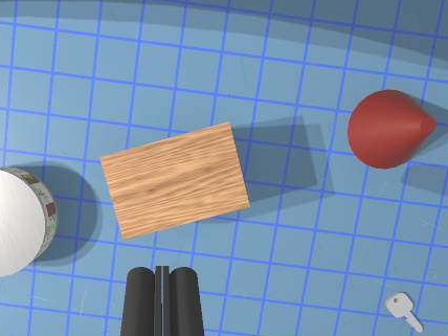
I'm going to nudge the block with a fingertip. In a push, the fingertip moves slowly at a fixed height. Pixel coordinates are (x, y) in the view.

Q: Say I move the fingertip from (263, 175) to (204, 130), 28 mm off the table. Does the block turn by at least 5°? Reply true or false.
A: true

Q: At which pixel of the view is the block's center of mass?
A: (173, 178)

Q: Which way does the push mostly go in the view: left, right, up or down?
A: left
